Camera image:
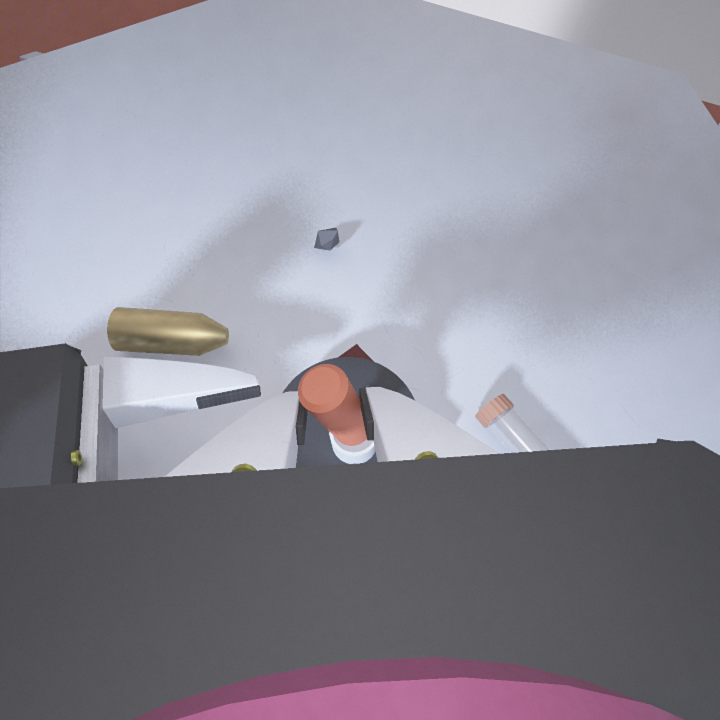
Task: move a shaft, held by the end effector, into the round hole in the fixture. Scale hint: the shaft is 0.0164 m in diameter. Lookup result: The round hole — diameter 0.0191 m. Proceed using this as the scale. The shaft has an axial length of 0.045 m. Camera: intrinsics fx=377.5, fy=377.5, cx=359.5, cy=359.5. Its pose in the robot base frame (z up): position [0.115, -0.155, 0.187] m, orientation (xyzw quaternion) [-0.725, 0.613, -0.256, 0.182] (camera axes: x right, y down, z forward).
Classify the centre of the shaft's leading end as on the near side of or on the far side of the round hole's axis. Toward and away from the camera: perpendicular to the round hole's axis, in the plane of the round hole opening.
near side

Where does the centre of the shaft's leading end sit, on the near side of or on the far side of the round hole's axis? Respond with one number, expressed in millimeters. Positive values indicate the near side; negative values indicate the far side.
2

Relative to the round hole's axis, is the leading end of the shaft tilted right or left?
right

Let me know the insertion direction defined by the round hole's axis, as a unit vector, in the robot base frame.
[0.14, -0.13, -0.98]

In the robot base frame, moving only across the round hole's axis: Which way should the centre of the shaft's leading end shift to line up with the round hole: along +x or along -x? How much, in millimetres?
+x, 2 mm

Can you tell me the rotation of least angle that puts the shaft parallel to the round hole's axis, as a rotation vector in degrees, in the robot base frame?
[12, 3, 1]

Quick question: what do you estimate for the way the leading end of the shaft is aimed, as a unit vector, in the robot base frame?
[0.19, -0.33, -0.92]
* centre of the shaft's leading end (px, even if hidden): (353, 427)
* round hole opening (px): (354, 430)
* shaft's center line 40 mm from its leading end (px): (325, 391)
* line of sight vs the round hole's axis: 18°
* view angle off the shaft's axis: 21°
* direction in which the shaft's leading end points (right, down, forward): [0.21, 0.44, 0.87]
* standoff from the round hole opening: 10 mm
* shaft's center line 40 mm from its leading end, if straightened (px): (351, 387)
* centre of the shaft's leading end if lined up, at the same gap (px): (353, 422)
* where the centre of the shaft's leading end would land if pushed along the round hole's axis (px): (354, 434)
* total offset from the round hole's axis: 2 mm
